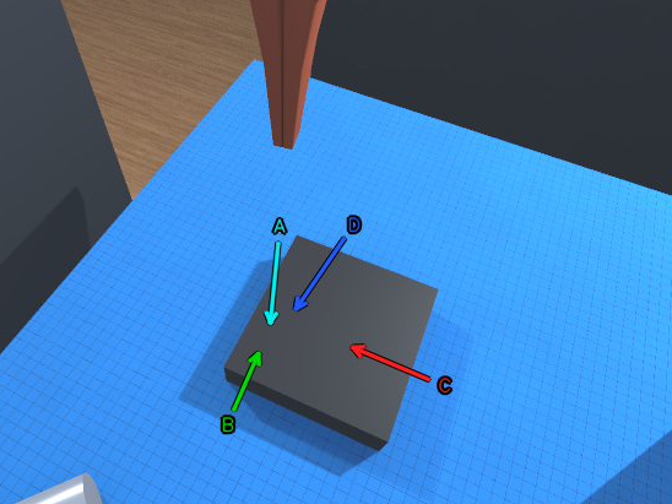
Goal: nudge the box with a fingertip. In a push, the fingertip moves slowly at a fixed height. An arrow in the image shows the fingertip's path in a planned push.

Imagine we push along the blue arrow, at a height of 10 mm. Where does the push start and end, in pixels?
From [344, 238] to [296, 308]

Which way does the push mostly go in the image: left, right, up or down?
down

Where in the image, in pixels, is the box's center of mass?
[334, 334]

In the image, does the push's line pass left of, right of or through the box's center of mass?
Left of it

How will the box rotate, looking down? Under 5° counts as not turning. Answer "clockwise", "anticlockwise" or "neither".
anticlockwise
